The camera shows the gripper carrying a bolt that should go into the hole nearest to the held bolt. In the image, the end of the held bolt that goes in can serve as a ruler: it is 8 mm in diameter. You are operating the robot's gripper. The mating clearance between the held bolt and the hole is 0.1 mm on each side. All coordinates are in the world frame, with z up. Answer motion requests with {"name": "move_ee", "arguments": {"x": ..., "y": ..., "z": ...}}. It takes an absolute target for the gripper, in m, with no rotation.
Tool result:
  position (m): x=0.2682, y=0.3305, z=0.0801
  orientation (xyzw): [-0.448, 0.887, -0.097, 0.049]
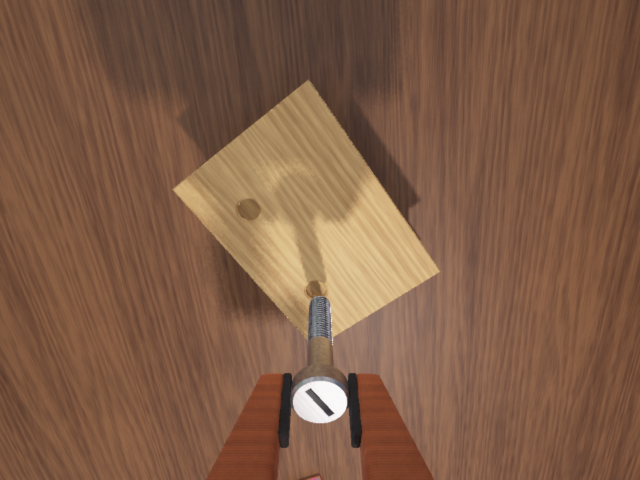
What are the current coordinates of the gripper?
x=0.2682, y=0.3305, z=0.0801
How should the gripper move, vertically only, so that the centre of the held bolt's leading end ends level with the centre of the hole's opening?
{"name": "move_ee", "arguments": {"x": 0.2682, "y": 0.3305, "z": 0.0708}}
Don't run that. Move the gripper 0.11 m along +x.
{"name": "move_ee", "arguments": {"x": 0.3782, "y": 0.3305, "z": 0.0801}}
